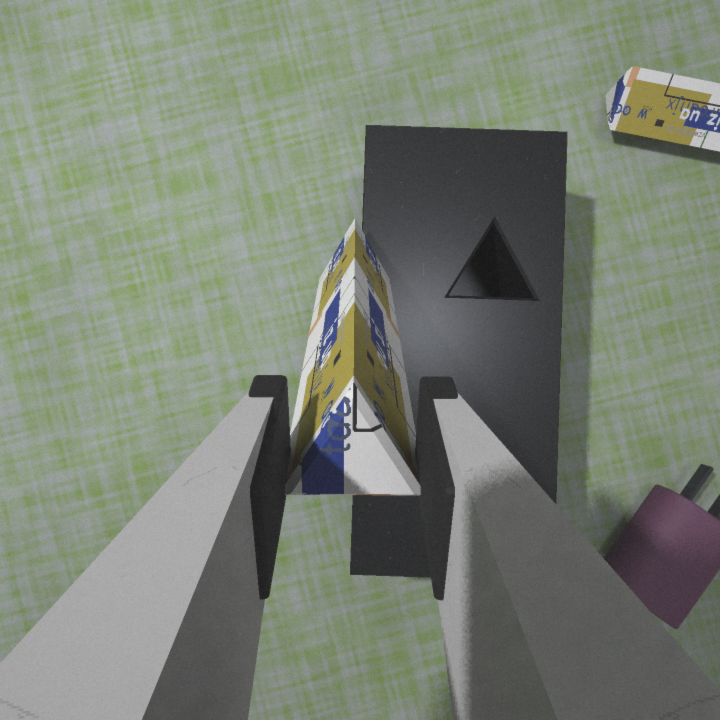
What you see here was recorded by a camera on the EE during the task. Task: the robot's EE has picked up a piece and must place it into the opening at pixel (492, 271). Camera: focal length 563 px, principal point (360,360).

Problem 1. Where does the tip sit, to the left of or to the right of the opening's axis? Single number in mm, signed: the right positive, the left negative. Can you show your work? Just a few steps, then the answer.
Tip at (354,258), opening at (492,271)
Gap along the axis ≈ 2.7 mm
Pushed straight in, it lands at (354,259)
Its miss has a component of 138.2 px to the left
Scale that way ≈ 3.11 px/mm
Offset = 138.2 / 3.11 = 44.4 mm
=> -44.4

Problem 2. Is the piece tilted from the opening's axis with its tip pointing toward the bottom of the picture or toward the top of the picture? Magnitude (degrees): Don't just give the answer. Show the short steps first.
Tip at (354,258)
50 mm back along its center line: (354,316)
If it were straight, that would be at (352,215)
The difference has a component of 96.5 px toward the bottom of the picture
At about 4.28 px/mm, that's 96.5 / 4.28 = 22.5 mm
Its tail end leans asin(22.5 / 50) = 27° that way, so its tip points toward the top of the picture
=> Up, 27°

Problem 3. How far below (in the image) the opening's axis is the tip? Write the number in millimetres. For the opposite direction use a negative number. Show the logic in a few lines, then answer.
Tip at (354,258), opening at (492,271)
Gap along the axis ≈ 2.7 mm
Pushed straight in, it lands at (354,259)
Its miss has a component of 11.9 px toward the top of the picture
Scale that way ≈ 3.1 px/mm
Offset = 11.9 / 3.1 = 3.8 mm
=> -3.8

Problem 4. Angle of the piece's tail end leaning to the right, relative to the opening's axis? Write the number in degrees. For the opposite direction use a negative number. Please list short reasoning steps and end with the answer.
Tip at (354,258)
50 mm back along its center line: (354,316)
If it were straight, that would be at (352,215)
The difference has a component of 1.8 px to the right
At about 4.29 px/mm, that's 1.8 / 4.29 = 0.4 mm
Its tail end leans asin(0.4 / 50) = 0° that way
=> 0

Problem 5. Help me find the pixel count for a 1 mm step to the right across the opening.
3.1

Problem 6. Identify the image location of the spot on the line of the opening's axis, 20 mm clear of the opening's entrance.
(509,259)

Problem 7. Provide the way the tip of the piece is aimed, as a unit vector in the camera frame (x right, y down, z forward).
[-0.01, -0.44, 0.90]

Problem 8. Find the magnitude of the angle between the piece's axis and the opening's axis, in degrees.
27°
